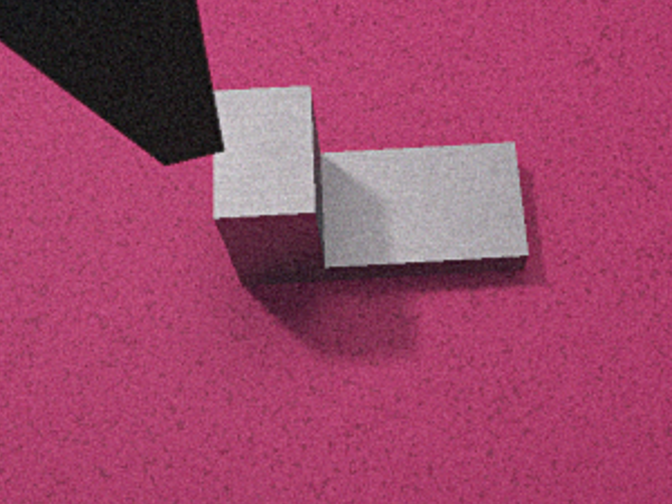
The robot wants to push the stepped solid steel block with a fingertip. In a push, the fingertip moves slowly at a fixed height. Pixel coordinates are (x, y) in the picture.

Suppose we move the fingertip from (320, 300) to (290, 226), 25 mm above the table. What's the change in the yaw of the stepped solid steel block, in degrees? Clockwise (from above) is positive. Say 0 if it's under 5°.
21
